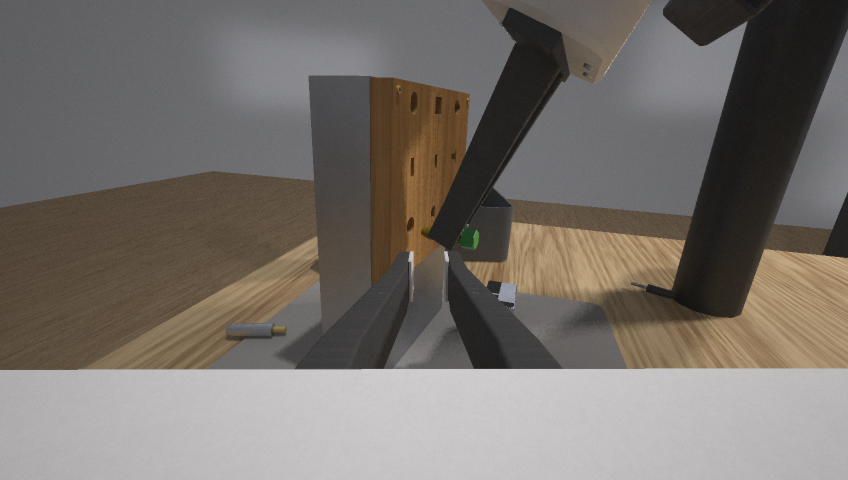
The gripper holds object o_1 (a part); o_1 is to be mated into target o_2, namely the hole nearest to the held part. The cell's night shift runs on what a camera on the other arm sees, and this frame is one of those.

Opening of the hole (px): (410, 225)
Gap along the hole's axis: 8.6 mm
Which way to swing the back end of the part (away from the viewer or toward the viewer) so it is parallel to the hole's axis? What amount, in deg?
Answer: Away, 1°
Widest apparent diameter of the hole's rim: 17 px
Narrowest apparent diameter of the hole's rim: 7 px
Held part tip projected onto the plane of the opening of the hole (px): (410, 229)
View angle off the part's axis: 67°
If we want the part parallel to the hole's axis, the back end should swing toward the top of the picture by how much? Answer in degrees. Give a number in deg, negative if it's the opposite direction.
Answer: -1
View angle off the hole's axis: 66°
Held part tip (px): (422, 231)
